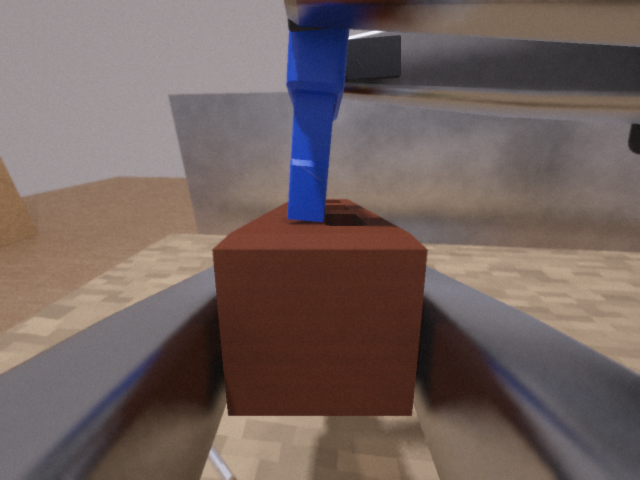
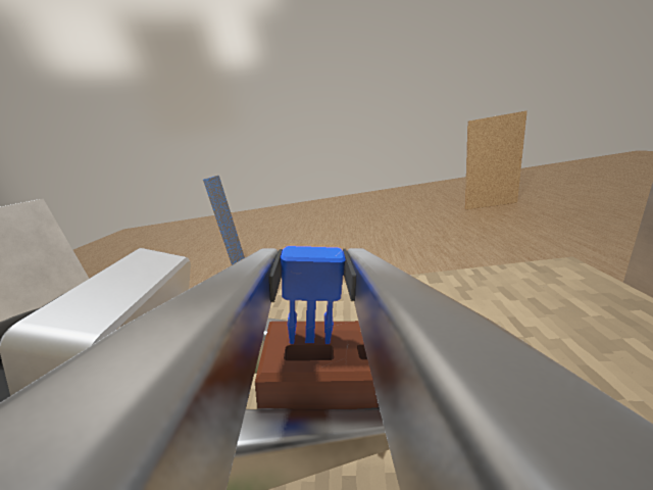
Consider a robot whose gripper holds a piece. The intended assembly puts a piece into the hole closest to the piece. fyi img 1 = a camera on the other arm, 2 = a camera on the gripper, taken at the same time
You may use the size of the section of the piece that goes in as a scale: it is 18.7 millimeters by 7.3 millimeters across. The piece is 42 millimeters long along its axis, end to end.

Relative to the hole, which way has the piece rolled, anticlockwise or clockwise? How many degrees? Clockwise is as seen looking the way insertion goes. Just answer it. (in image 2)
0°
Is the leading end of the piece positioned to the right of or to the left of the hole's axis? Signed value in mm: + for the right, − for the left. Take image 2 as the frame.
0.2
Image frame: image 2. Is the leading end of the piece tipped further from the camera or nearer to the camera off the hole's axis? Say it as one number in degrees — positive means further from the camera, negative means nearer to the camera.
5
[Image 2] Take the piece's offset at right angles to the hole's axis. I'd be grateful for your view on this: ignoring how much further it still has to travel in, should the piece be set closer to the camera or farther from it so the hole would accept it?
closer
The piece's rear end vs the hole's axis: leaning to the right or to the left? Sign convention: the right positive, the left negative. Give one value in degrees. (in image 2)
1
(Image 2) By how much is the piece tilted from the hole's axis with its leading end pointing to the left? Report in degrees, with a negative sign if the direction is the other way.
1
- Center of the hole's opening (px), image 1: [342, 218]
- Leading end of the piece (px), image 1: [307, 216]
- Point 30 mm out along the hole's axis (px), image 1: [345, 72]
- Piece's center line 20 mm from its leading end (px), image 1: [314, 123]
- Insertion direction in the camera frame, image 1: [0.00, 0.98, 0.22]
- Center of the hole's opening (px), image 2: [309, 352]
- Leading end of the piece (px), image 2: [309, 337]
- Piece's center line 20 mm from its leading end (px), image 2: [311, 300]
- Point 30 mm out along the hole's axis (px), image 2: [310, 287]
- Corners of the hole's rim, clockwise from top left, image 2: [285, 345], [332, 344], [334, 360], [283, 360]
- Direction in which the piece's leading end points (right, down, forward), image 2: [-0.06, 0.90, 0.44]
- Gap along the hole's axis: 0.6 mm
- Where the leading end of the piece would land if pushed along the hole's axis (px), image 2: [309, 338]
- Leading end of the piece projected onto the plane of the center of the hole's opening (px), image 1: [307, 218]
